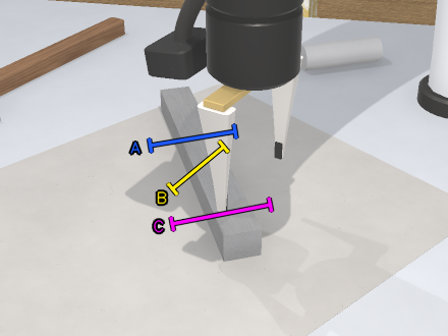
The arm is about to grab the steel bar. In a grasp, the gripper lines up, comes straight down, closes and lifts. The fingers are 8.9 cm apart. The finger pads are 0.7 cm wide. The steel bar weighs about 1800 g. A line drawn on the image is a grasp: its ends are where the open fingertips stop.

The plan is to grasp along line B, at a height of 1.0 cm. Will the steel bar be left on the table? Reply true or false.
true
